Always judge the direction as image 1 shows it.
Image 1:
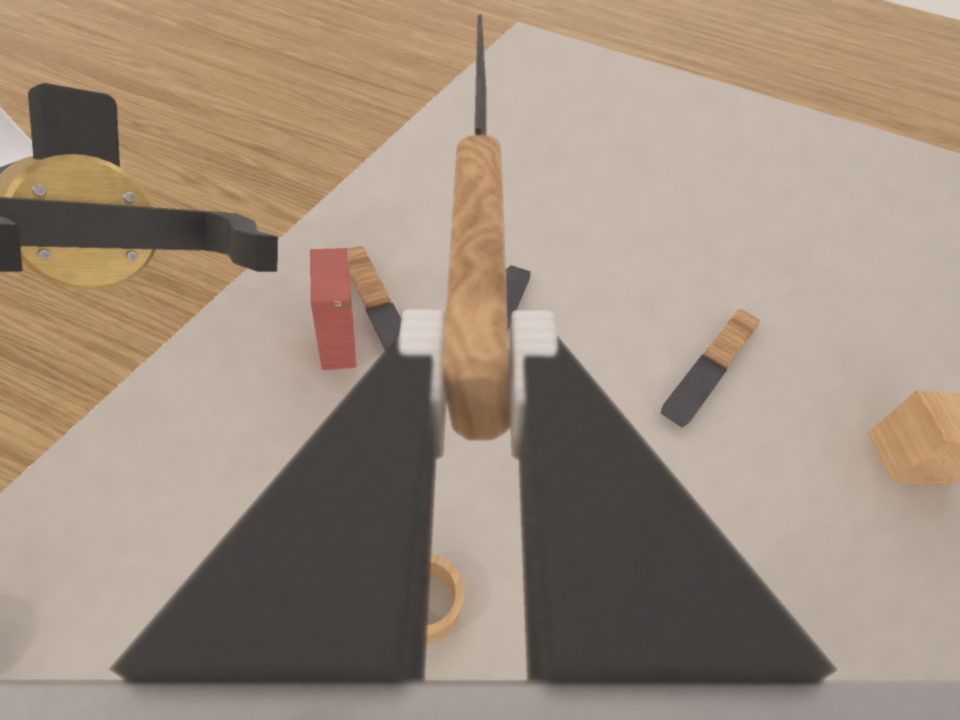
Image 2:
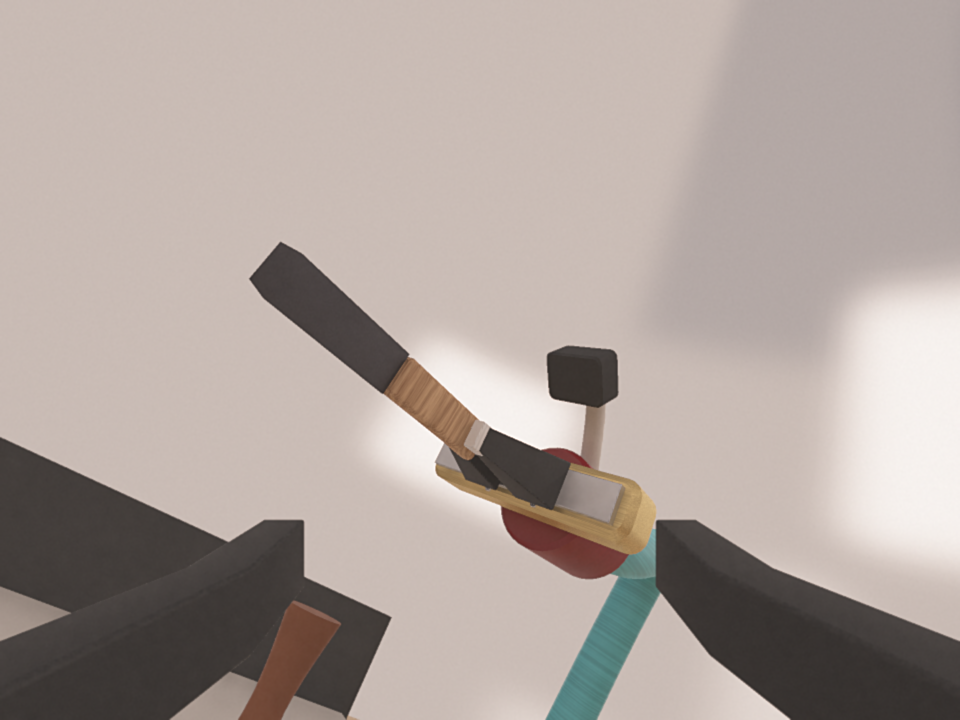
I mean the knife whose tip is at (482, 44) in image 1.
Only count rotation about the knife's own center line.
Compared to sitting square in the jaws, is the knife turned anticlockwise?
yes

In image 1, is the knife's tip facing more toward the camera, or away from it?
away
